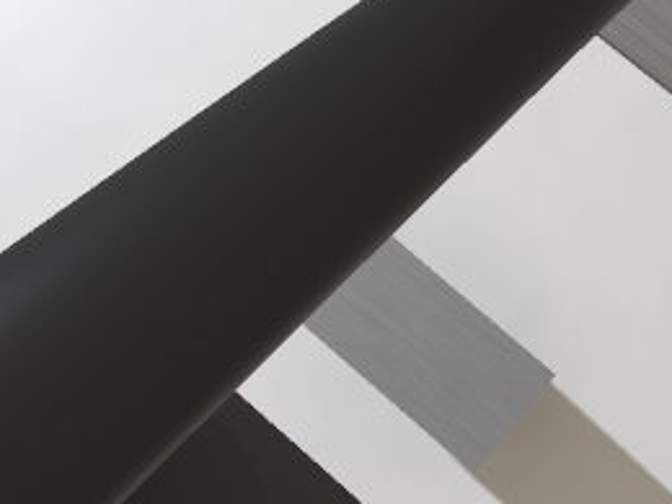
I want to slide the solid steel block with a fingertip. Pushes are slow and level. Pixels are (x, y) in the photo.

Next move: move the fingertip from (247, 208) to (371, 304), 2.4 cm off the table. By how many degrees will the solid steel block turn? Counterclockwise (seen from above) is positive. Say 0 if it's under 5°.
0
